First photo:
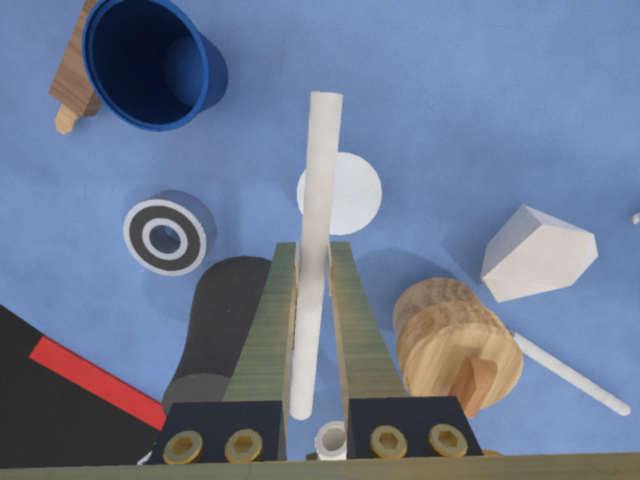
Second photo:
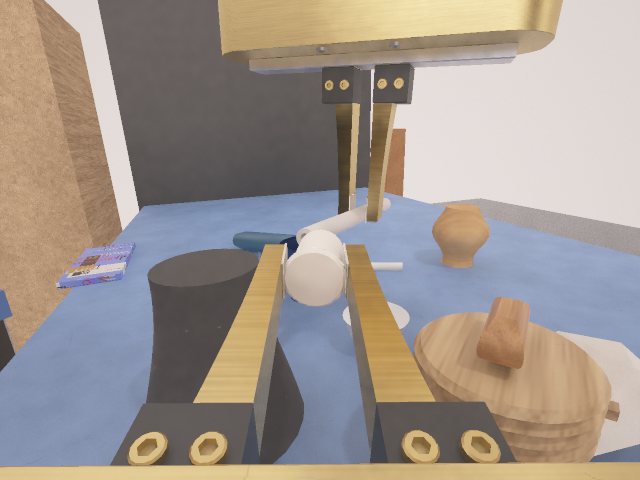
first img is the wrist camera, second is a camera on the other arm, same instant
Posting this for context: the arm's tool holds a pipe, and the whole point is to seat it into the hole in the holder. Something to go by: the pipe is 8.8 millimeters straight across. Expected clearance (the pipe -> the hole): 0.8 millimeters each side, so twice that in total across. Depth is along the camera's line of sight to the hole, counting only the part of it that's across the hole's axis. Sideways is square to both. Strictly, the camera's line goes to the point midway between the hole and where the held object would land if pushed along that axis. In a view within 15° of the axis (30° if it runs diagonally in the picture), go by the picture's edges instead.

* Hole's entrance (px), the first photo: [333, 438]
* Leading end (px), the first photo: [300, 410]
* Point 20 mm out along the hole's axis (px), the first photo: [318, 406]
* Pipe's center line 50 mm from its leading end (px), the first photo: [309, 302]
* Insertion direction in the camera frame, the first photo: [0.30, 0.86, 0.41]
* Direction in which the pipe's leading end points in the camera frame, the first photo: [-0.08, 0.93, 0.37]
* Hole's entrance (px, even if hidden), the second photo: [320, 250]
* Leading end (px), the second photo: [305, 238]
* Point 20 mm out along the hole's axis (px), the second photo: [324, 234]
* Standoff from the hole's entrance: 18.2 mm
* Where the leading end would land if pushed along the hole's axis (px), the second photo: [298, 253]
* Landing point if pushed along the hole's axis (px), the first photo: [314, 438]

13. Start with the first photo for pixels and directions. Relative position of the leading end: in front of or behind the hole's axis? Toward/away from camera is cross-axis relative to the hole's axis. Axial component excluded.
Behind

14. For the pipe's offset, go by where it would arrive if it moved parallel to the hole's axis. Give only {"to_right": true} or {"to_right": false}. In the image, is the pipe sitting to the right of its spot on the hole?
{"to_right": false}

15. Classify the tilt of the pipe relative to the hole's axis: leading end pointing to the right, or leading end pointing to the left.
Left

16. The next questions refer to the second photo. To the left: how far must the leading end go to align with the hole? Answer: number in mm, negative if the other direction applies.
-7.4

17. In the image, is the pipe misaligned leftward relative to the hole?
Yes
